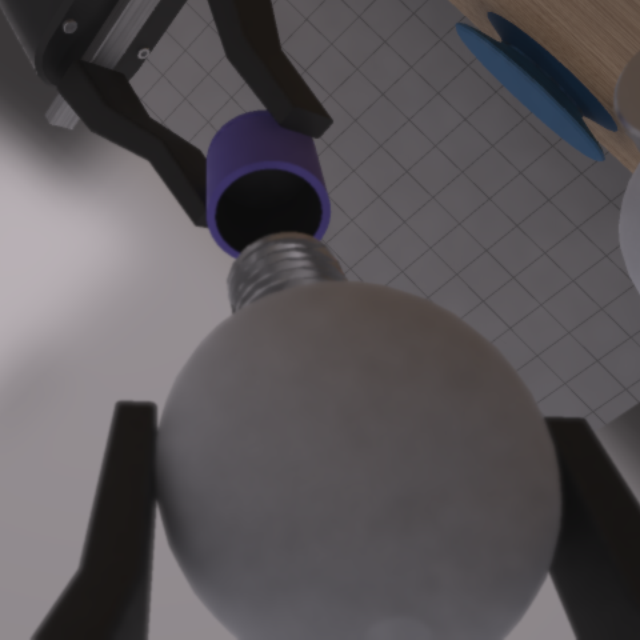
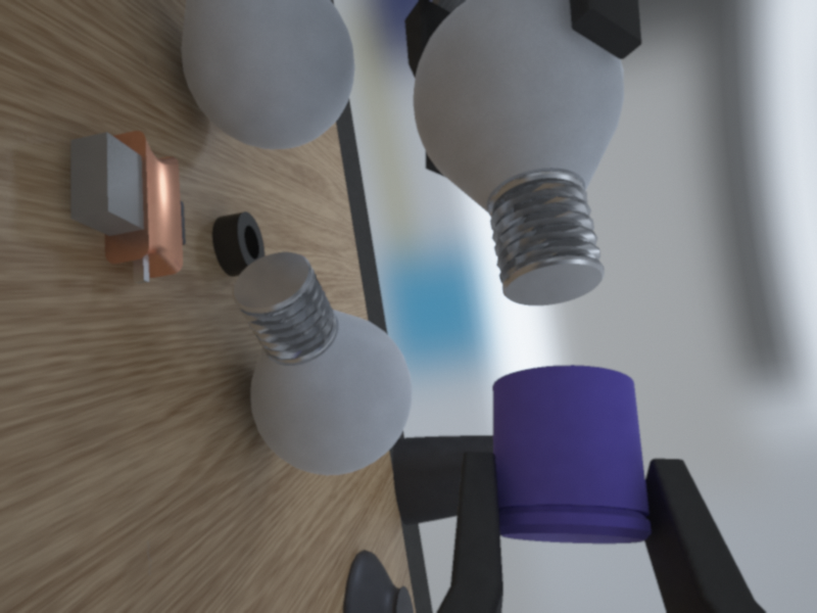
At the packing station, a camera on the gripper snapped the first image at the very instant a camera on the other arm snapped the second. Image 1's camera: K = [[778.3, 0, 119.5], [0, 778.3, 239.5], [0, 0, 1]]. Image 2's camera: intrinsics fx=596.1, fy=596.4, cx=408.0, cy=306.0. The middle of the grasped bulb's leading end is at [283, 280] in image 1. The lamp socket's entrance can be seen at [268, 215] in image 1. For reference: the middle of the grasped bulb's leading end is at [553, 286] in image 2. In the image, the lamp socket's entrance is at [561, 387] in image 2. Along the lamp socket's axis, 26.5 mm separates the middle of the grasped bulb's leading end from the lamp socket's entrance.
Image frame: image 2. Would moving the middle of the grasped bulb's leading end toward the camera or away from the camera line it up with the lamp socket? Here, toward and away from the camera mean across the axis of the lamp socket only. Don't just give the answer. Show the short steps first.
Image 2: leading end at [553, 286], lamp socket at [561, 387]
Image 1: leading end at [283, 280], lamp socket at [268, 215]
Let g be the gap along the axis, d the offset away from image 2's camera, and s the offset to the right in image 2
s ≈ -0.5 mm
In image 2 it looks 24.8 mm out along the axis: 0.96 g - 0.29 d = 24.8
In image 1 it looks 15.0 mm out along the axis: 0.52 g + 0.7 d + 0.49 s = 15.0
Solving: g = 26.5 mm, d = 2.1 mm
=> Toward
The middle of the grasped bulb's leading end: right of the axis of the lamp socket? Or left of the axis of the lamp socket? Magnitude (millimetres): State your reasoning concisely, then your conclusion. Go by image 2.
Leading end at [553, 286], lamp socket at [561, 387]
Gap along the axis ≈ 26.5 mm
Pushed straight in, it lands at [559, 389]
Its miss has a component of 2.4 px left
Scale that way ≈ 4.53 px/mm
Offset = 2.4 / 4.53 = 0.5 mm
=> 0.5 mm left
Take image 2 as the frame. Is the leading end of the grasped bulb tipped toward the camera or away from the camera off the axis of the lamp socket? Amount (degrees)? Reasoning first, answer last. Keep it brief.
Leading end at [553, 286]
50 mm back along its center line: [521, 127]
If it were straight, that would be at [544, 127]
The difference has a component of 4.4 px toward the camera
At about 2.41 px/mm, that's 4.4 / 2.41 = 1.8 mm
Its tail end leans asin(1.8 / 50) = 2° that way, so its leading end points away from the camera
=> 2° away
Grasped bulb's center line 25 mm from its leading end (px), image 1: [303, 343]
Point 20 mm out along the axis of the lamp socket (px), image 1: [274, 260]
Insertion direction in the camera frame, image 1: [0.09, -0.55, 0.83]
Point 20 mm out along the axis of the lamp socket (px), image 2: [556, 306]
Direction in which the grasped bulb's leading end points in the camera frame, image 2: [0.08, 0.91, -0.41]
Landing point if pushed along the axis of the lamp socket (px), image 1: [275, 219]
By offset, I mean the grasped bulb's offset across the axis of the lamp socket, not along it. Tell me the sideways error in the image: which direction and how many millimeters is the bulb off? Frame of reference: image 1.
Right, 1.6 mm
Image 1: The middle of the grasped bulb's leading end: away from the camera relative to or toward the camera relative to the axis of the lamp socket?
Away
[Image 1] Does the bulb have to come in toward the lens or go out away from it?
in
